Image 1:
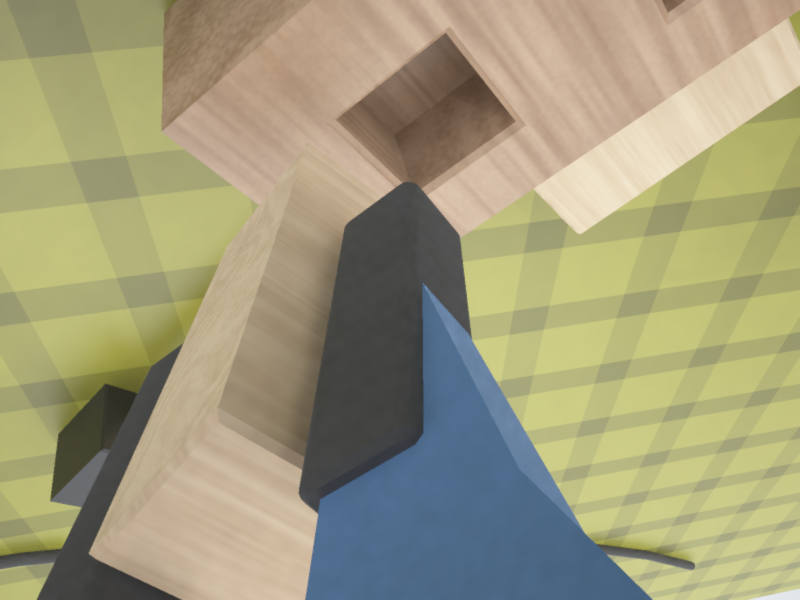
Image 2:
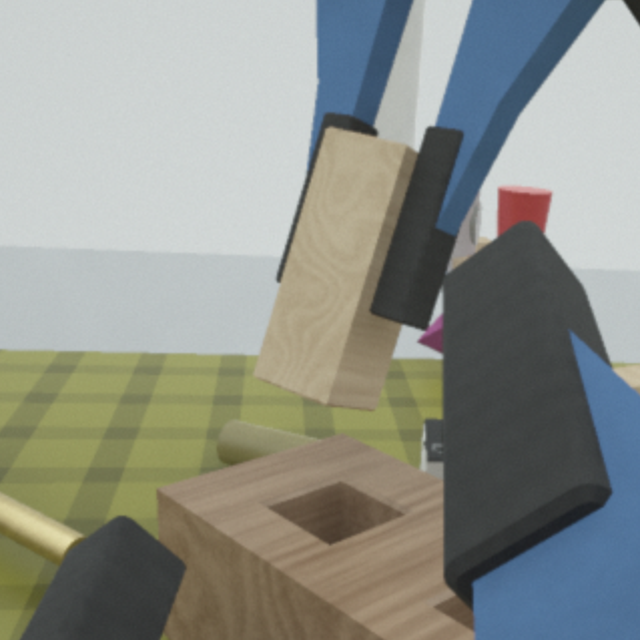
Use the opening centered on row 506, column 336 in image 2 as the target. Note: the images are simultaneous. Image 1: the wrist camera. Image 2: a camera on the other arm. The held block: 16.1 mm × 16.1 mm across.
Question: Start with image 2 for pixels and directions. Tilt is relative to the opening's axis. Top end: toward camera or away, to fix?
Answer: toward
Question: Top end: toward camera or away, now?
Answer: away
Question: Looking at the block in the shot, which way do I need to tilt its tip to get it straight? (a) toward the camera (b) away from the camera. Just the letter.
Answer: b
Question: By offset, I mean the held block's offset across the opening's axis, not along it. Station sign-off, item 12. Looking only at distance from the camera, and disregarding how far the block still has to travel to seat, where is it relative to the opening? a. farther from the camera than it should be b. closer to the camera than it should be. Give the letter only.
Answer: a
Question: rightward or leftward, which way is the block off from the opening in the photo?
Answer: leftward
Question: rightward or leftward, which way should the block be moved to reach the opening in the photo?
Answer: rightward
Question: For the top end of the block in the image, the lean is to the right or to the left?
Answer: right
